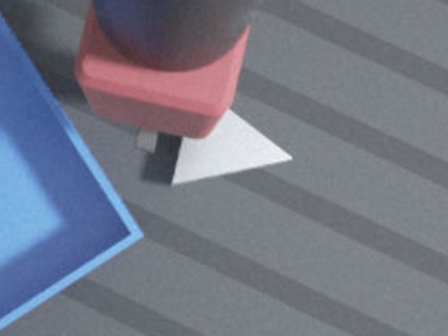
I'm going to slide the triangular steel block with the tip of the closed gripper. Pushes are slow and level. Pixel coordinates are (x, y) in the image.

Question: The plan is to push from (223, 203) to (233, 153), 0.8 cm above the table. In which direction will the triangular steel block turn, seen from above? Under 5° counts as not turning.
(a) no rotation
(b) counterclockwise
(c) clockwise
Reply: b
